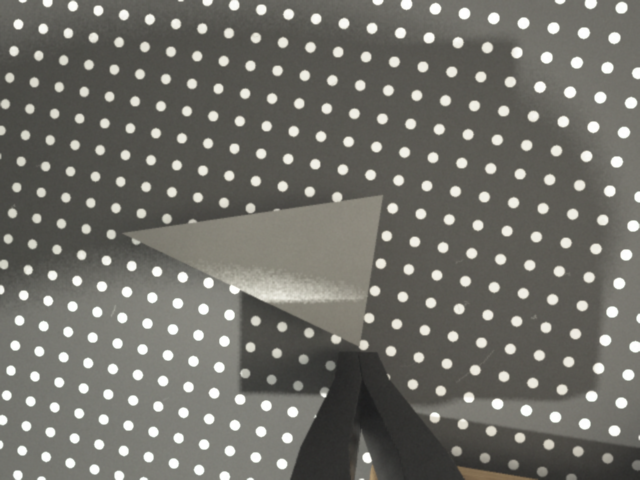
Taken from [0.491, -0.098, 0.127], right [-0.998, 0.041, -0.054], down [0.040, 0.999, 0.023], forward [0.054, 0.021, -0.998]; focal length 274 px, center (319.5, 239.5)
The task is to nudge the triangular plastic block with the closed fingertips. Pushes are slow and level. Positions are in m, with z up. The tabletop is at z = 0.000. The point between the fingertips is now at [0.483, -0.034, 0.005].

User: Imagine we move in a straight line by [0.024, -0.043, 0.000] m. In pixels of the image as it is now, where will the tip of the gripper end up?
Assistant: [299, 281]

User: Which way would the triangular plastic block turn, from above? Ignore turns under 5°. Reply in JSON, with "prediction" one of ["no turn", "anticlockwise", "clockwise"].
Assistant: {"prediction": "anticlockwise"}

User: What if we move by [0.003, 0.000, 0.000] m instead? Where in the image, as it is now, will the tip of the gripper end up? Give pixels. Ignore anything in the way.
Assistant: [351, 375]

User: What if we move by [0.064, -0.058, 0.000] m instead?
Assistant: [211, 250]

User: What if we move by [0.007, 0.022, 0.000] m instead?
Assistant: [344, 423]

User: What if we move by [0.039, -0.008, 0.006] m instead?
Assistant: [267, 365]

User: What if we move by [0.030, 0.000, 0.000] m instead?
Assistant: [290, 376]
